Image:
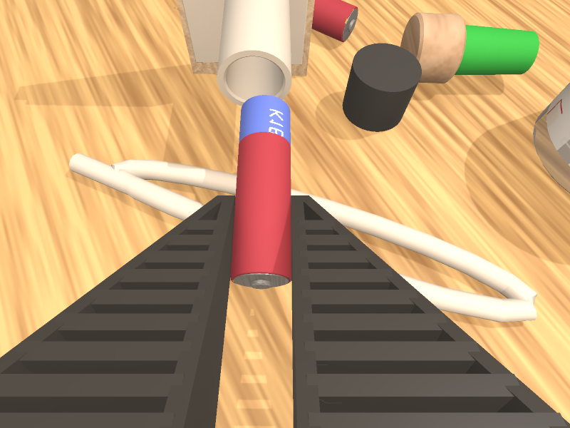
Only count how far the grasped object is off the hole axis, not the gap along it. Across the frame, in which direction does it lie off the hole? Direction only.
right

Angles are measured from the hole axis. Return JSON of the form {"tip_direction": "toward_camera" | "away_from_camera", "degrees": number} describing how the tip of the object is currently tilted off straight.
{"tip_direction": "toward_camera", "degrees": 3}

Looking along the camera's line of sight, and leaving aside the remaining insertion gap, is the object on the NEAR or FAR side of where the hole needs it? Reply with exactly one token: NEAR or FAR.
FAR

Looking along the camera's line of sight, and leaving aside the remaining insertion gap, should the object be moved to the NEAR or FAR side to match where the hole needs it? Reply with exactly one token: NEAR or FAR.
NEAR
